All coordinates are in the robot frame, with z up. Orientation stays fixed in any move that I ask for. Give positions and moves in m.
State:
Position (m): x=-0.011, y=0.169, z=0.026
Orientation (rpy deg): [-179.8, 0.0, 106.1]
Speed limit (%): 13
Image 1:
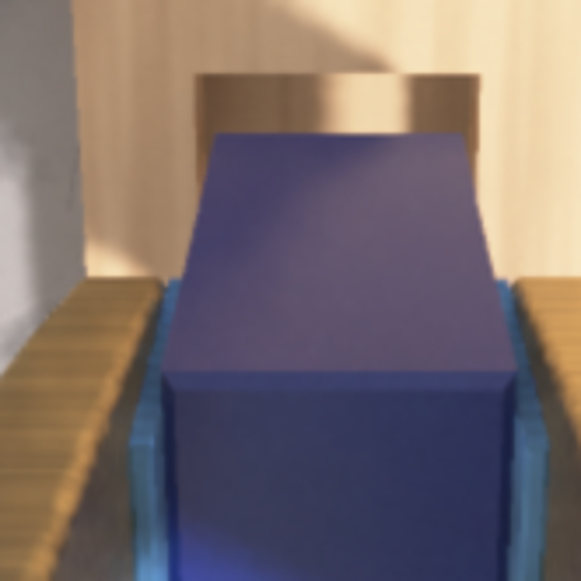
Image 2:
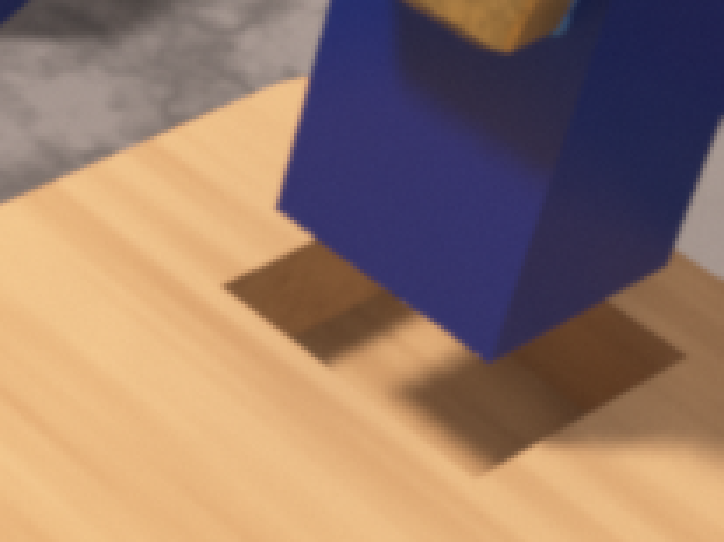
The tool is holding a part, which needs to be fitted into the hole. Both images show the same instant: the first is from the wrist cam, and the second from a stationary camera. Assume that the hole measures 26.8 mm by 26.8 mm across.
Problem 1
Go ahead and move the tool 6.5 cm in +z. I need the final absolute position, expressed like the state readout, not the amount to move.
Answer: x=-0.011, y=0.169, z=0.091
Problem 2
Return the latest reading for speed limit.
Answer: 13%
